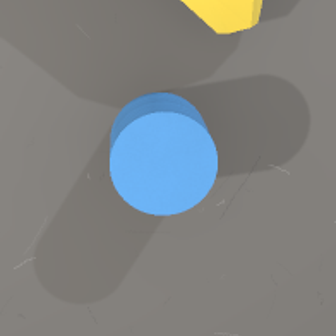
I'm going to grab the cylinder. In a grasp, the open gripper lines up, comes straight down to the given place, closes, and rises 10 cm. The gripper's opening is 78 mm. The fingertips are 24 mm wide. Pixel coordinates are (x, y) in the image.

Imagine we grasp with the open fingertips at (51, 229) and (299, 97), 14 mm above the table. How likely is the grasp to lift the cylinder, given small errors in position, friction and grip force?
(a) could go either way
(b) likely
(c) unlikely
b
